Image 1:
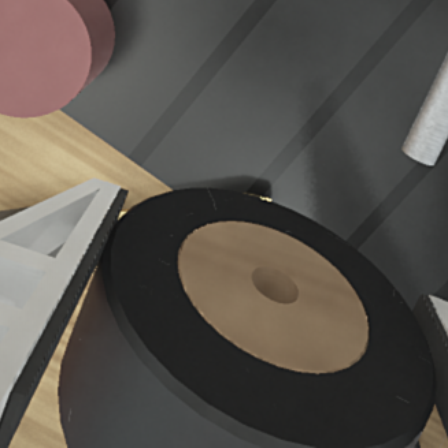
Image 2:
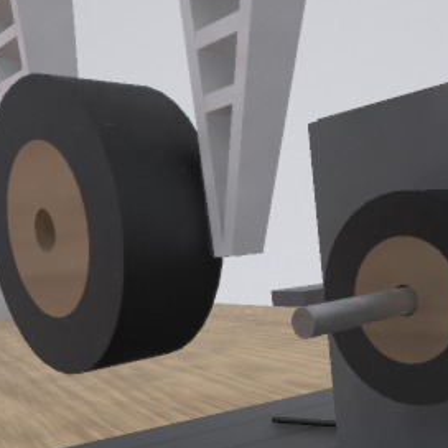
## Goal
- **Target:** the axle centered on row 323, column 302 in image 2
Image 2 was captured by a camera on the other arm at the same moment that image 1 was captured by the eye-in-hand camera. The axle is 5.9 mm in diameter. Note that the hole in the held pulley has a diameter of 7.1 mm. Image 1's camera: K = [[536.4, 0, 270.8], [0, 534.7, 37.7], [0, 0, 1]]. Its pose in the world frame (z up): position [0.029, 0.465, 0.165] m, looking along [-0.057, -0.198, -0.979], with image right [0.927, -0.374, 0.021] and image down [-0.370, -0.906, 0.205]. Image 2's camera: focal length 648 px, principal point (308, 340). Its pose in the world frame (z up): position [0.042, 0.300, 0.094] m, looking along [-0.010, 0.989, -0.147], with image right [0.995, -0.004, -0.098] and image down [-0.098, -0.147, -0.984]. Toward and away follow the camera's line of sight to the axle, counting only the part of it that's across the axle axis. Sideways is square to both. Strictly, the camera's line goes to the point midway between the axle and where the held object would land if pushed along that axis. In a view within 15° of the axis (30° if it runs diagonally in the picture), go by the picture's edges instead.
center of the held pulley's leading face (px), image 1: (275, 284)
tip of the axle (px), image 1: (417, 155)
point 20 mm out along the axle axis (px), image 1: (370, 252)
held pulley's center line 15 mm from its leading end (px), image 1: (235, 370)
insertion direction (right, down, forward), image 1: [0.38, -0.91, -0.18]
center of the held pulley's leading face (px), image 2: (143, 225)
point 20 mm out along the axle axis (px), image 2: (217, 342)
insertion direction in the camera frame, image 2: [0.69, -0.17, 0.70]
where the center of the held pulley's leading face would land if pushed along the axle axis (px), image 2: (222, 221)
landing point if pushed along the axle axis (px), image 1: (327, 169)
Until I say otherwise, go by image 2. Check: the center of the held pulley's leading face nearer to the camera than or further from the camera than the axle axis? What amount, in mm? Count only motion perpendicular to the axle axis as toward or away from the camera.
further, 18.9 mm
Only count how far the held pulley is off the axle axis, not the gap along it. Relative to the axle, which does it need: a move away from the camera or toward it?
toward
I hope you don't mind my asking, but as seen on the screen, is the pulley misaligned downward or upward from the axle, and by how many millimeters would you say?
Upward, 21.4 mm
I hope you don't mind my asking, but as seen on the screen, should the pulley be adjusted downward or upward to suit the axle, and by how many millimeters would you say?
Downward, 21.4 mm
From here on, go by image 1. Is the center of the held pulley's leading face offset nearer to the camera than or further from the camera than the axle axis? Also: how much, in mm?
nearer, 26.4 mm
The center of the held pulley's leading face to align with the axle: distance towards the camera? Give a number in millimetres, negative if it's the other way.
-26.4
